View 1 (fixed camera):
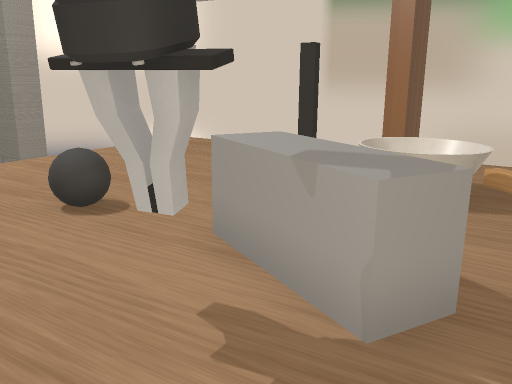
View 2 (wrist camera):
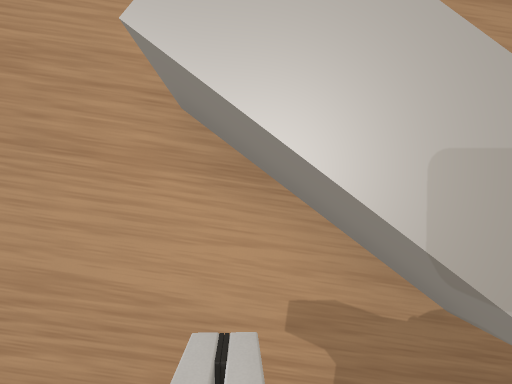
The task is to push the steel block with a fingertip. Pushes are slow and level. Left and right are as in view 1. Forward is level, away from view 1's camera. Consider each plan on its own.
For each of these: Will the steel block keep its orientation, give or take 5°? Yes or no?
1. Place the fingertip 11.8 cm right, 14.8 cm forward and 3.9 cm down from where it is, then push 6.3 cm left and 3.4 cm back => No
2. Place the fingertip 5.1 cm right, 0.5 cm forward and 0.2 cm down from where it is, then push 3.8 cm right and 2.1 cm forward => No
